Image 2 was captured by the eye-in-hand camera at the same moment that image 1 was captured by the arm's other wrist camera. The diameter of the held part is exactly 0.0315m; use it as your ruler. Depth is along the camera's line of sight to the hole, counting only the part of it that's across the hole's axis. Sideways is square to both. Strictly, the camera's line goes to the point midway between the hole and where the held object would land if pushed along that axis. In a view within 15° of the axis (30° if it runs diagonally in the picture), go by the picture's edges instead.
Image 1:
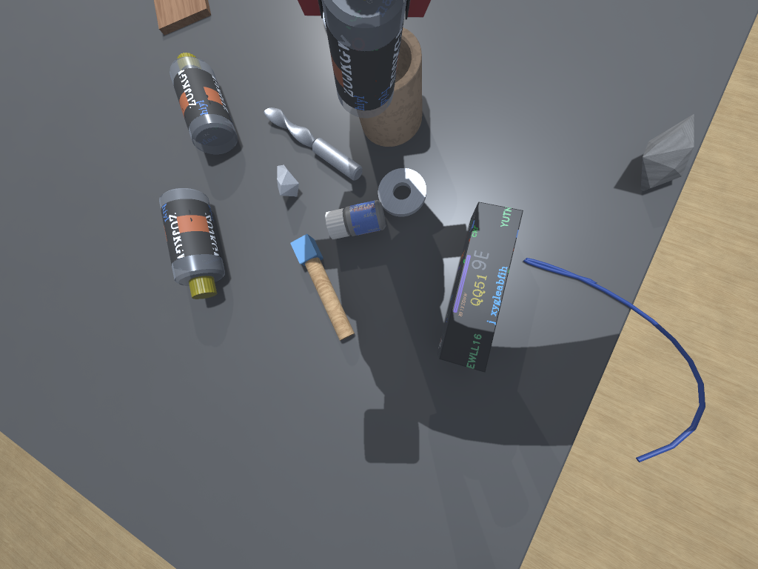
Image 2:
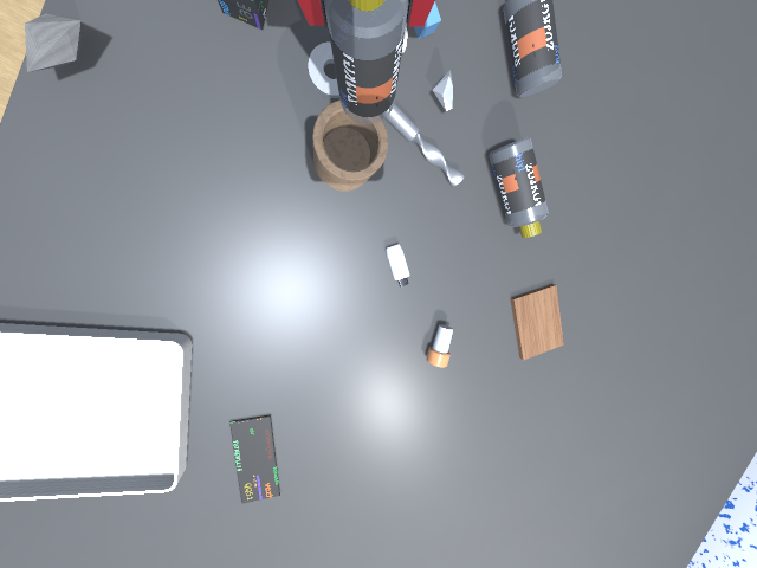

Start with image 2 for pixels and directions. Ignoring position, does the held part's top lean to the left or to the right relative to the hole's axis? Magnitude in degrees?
Left, 13°
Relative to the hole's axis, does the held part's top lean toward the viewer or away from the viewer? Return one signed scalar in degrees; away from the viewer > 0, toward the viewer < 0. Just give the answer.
4
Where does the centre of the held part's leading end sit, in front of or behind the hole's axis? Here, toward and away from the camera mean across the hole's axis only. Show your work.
Image 2: bottom at (367, 99), hole at (351, 140)
Image 1: bottom at (365, 91), hole at (382, 59)
Let g be the gap along the axis, d the offset away from image 2's camera, and s the offset to the right in image 2
s ≈ -0.3 mm
In image 2 it looks 23.8 mm out along the axis: 0.3 g + 0.95 d = 23.8
In image 1 it looks -12.4 mm out along the axis: 0.7 g - 0.61 d + 0.36 s = -12.4
Solving: g = 3.3 mm, d = 24.0 mm
Answer: Behind
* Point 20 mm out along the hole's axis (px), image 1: (376, 25)
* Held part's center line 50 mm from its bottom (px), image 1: (364, 13)
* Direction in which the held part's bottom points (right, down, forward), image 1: [-0.03, -0.03, 1.00]
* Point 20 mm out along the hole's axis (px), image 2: (356, 129)
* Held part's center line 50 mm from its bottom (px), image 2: (366, 23)
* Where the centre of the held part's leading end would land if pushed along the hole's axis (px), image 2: (366, 101)
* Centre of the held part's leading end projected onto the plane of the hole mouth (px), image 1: (366, 96)
